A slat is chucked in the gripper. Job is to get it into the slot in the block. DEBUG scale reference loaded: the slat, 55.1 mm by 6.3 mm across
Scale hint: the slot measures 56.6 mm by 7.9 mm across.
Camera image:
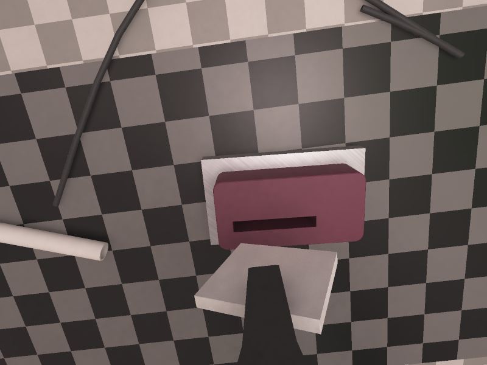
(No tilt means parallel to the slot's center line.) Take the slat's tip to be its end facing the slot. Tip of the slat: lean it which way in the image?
Left
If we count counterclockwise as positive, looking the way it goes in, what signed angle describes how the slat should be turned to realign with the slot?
-3°
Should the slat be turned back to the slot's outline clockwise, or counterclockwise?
clockwise
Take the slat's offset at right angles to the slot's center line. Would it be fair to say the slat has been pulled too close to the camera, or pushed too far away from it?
pushed
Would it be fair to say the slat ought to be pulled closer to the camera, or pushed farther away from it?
pulled
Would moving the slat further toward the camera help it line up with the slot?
Yes
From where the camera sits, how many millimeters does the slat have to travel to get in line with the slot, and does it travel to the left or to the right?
2 mm, to the left
